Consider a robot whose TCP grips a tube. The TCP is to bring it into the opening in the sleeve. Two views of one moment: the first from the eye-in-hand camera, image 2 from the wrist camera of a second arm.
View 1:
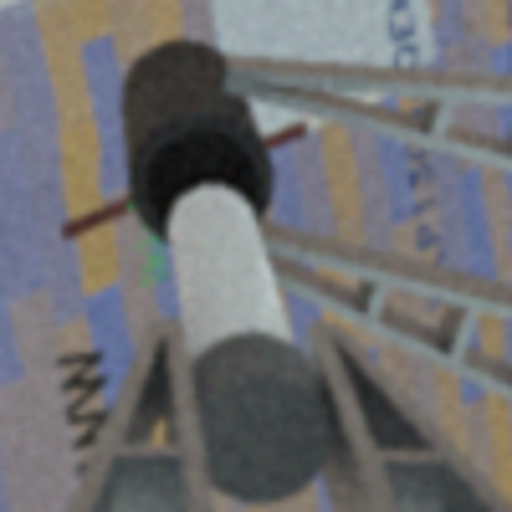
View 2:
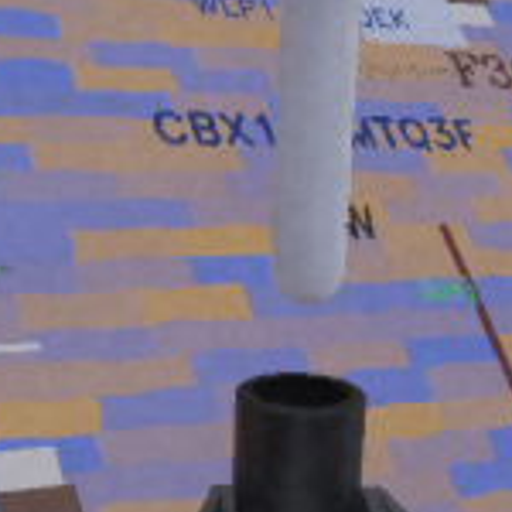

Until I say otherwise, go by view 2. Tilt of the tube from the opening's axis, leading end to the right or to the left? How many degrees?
0°
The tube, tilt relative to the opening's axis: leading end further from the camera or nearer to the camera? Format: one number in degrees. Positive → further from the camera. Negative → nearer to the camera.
0
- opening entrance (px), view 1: [201, 183]
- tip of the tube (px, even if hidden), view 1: [209, 216]
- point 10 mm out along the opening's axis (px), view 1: [208, 212]
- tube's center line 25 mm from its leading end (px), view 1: [229, 304]
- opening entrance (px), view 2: [300, 390]
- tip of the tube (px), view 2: [305, 303]
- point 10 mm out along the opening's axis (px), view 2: [304, 311]
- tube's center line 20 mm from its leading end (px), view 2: [313, 132]
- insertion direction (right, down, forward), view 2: [-0.01, 0.95, 0.30]
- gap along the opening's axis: 11 mm
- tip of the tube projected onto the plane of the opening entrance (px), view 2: [300, 390]
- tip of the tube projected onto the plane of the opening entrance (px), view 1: [201, 183]
